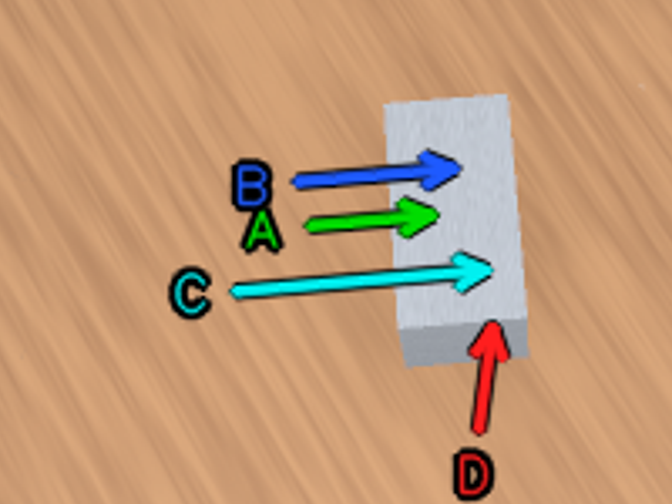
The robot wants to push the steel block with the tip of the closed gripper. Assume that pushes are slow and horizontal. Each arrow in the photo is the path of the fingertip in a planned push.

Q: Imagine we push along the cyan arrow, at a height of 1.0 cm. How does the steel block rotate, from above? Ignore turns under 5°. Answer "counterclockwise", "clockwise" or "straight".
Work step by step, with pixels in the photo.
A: The push goes from (236, 291) to (485, 270).
In the photo, it goes mostly right.
The center of mass is at (456, 231). Projected to the push's height, it's at (457, 240).
The push's line passes below the center of mass.
Pushing right, below the center of mass, turns it counterclockwise.
Answer: counterclockwise
